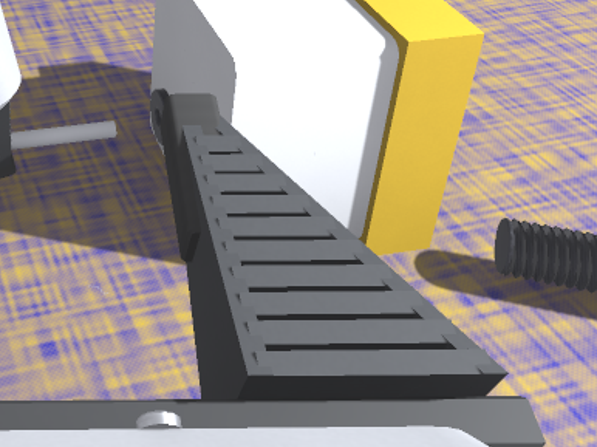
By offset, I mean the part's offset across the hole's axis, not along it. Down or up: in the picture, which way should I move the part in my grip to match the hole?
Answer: up
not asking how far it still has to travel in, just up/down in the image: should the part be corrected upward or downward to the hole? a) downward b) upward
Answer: b
